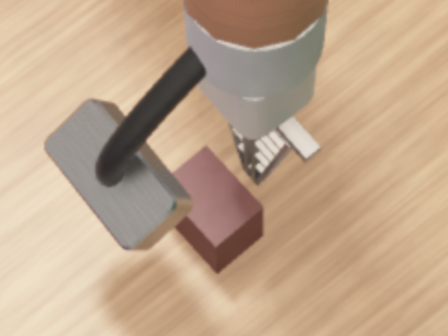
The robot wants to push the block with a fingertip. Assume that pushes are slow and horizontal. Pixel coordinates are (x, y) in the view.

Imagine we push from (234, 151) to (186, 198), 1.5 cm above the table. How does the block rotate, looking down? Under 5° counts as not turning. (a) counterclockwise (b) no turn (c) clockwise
a
